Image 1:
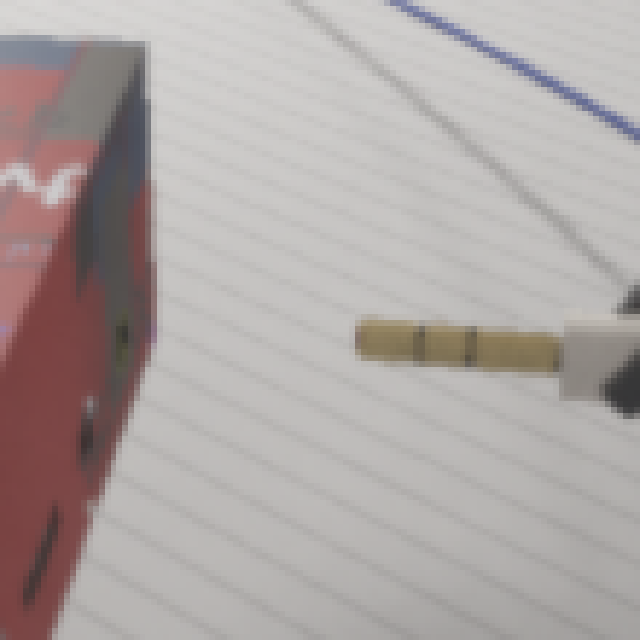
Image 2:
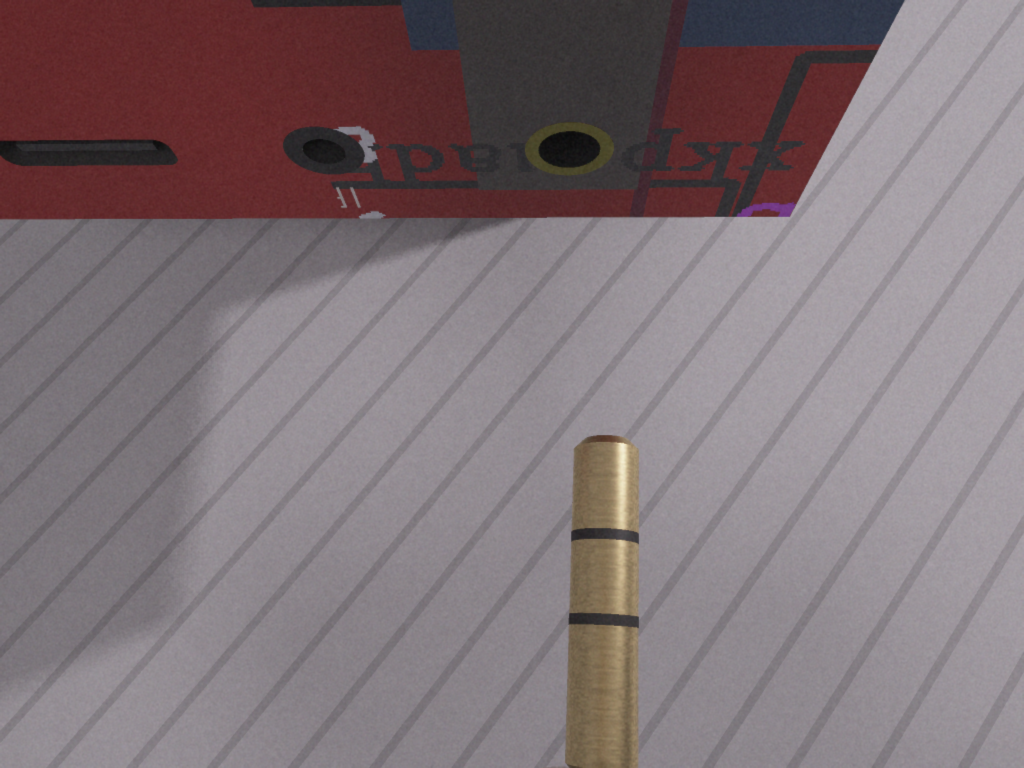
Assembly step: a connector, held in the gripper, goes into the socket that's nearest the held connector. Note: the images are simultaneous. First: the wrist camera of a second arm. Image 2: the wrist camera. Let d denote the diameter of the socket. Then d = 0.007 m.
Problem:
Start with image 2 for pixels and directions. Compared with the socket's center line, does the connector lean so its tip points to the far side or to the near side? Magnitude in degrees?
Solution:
0.9° to the near side
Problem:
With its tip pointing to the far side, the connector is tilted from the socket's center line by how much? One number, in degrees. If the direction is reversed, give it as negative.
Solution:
-0.9
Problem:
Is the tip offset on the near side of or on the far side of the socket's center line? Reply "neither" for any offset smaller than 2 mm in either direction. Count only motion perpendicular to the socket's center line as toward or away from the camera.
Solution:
neither
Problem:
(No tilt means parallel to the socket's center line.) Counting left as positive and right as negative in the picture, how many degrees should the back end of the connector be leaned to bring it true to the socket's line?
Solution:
-1.9°
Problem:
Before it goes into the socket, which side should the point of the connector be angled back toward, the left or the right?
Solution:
It should be angled back toward the left.
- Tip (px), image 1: (355, 338)
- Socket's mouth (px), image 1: (122, 341)
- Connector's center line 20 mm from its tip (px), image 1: (492, 350)
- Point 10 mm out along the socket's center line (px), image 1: (189, 345)
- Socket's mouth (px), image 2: (569, 149)
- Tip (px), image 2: (606, 440)
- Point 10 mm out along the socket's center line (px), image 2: (569, 228)
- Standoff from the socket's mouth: 34.1 mm
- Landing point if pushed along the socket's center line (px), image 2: (601, 145)
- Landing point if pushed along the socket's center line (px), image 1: (126, 325)
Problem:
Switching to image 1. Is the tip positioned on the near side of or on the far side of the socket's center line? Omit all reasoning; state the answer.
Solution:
Far side
